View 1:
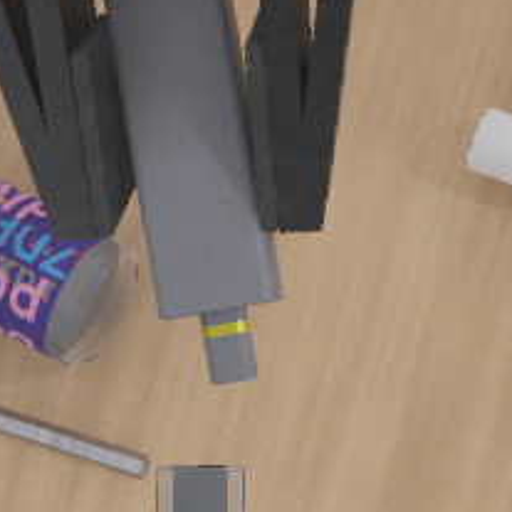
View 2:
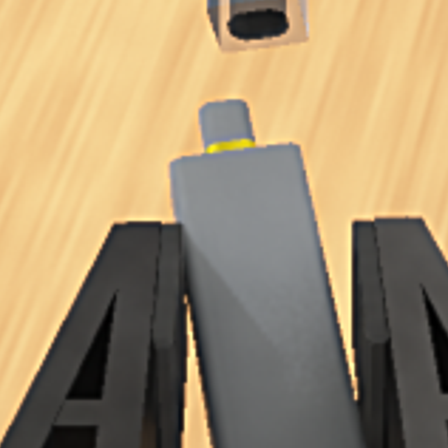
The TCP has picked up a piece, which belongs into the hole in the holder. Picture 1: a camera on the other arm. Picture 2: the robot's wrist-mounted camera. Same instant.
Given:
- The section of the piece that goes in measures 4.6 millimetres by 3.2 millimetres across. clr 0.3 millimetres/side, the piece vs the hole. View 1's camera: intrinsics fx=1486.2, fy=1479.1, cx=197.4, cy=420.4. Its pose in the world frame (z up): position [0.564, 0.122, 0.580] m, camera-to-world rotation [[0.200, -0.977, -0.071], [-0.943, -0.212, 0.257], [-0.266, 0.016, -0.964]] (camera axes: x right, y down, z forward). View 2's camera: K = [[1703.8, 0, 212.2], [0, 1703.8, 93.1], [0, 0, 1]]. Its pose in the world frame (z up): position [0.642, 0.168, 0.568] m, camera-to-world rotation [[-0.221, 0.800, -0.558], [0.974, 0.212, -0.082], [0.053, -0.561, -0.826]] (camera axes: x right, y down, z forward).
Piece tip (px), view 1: x=235, y=381
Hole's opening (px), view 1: x=199, y=467
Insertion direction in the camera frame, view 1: [0.02, 1.00, 0.05]
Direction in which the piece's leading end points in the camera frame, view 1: [0.17, 0.98, 0.04]
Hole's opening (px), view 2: x=258, y=25
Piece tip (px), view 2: x=223, y=110
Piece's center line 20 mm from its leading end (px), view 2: x=259, y=301
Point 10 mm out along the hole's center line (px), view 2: x=259, y=114
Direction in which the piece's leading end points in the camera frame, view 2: [-0.15, -0.78, 0.61]
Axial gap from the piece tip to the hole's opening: 8.1 mm
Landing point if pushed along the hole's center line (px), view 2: x=222, y=38
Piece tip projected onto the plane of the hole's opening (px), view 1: x=236, y=465

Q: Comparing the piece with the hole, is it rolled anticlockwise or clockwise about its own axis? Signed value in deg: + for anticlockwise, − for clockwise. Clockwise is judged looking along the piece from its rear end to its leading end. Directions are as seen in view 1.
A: -11

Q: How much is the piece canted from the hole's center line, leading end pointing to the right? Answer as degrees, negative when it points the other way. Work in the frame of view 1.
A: 9

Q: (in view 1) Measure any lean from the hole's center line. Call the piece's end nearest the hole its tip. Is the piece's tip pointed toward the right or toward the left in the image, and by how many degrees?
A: Toward the right, 9°

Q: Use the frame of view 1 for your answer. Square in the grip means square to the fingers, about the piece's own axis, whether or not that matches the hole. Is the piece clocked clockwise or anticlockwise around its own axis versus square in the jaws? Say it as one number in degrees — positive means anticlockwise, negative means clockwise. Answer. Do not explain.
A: -1

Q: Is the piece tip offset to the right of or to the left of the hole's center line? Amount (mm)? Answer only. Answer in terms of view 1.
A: 3.6 mm right

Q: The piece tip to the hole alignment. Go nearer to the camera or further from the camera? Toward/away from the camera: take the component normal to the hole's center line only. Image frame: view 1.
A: Nearer

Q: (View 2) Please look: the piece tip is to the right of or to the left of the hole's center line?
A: Left

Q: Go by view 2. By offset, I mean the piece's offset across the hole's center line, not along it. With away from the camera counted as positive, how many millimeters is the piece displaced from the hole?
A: 2.0 mm

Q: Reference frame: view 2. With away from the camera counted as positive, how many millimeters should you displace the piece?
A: -2.0 mm
